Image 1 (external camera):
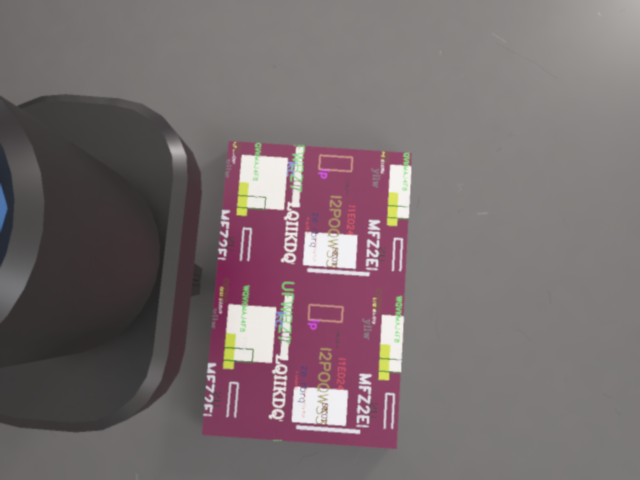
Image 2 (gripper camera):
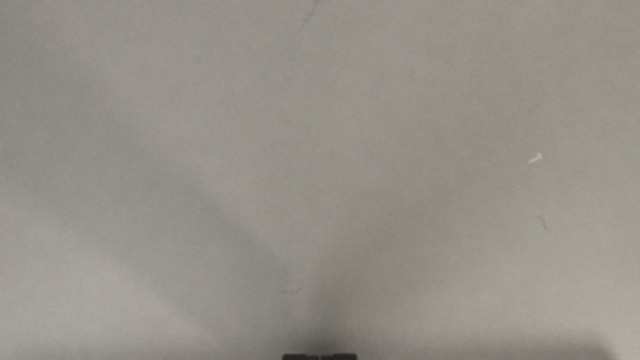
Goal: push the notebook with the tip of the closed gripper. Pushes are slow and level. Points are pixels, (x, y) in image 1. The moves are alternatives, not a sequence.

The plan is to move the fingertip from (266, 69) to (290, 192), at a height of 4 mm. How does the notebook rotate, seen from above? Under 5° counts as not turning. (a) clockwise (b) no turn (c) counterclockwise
b

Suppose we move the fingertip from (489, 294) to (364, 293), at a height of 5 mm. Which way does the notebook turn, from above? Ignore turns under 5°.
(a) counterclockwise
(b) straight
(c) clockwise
b

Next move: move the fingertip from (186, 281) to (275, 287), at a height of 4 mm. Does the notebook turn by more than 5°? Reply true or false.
false

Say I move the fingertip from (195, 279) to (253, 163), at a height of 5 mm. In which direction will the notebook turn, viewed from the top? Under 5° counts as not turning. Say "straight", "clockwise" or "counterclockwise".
clockwise

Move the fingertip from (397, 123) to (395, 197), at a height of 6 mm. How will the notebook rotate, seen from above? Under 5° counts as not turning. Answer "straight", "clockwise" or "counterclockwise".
clockwise

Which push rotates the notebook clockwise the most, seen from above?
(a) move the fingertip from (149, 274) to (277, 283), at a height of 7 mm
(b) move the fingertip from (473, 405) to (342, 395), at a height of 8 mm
(b)

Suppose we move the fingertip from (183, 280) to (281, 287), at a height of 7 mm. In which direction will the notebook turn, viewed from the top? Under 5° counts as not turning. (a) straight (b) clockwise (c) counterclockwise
a

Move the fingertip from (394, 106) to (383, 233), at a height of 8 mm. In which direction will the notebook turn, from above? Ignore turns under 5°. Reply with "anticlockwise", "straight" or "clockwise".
clockwise

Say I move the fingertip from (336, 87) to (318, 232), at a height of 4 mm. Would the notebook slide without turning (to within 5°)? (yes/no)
yes
